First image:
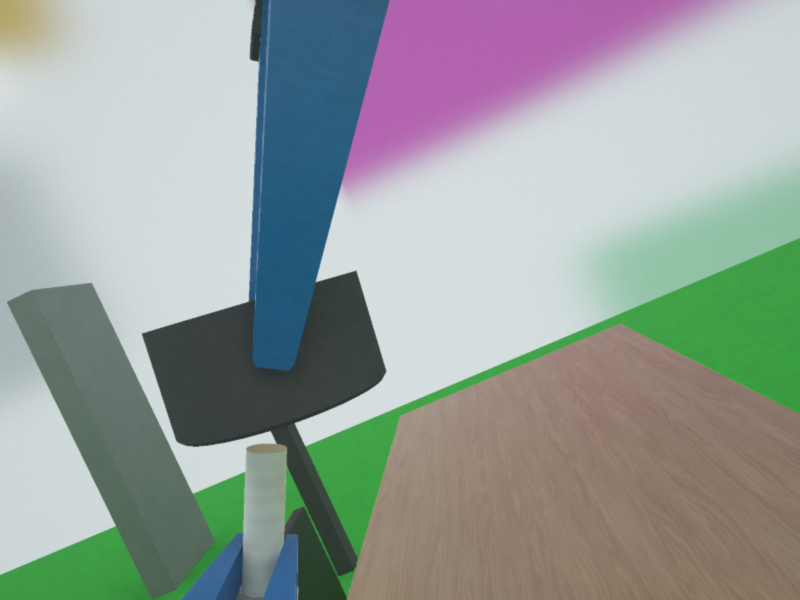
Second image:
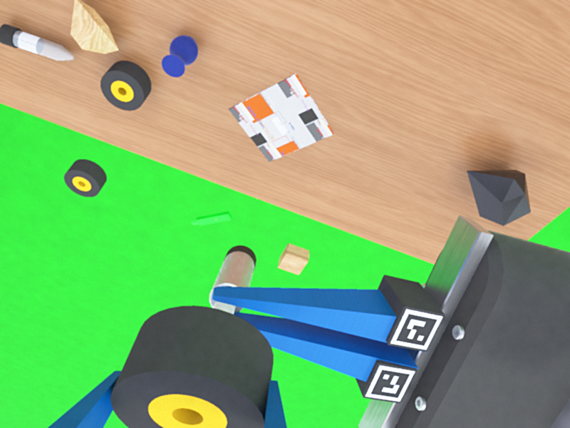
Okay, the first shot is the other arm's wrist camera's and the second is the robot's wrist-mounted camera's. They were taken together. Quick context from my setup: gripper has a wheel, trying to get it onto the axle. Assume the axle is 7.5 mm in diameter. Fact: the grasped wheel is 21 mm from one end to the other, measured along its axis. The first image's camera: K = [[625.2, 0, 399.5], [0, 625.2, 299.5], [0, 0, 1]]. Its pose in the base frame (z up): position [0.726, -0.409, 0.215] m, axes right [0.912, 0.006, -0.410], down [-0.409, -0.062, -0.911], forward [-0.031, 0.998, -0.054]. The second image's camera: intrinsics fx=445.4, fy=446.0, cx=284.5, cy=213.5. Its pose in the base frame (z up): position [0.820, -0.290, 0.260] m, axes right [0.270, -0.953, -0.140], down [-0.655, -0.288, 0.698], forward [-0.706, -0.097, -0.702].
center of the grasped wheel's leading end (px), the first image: (285, 405)
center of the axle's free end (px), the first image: (266, 448)
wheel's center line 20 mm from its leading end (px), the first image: (254, 304)
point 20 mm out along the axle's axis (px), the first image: (269, 342)
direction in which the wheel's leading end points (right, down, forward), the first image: [0.28, 0.96, 0.06]
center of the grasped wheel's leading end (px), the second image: (206, 349)
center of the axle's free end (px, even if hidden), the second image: (212, 342)
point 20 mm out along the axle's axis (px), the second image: (197, 386)
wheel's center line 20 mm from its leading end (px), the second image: (188, 414)
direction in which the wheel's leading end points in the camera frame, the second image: [0.10, -0.60, 0.79]
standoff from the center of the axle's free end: 8 mm
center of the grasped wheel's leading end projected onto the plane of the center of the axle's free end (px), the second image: (212, 333)
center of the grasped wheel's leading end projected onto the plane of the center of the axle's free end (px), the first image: (284, 447)
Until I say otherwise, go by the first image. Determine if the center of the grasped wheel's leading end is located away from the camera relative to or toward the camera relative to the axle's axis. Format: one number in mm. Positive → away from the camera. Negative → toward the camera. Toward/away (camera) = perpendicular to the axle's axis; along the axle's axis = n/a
0
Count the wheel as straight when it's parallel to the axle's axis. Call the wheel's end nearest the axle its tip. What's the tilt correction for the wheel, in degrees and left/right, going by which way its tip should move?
19° left
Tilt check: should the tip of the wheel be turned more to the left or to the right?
left
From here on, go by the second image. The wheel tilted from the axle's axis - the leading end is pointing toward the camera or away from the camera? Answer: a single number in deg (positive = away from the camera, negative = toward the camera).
-18
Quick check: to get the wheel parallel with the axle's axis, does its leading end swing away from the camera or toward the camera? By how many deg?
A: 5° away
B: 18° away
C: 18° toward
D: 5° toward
B
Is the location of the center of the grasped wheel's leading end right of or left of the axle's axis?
left
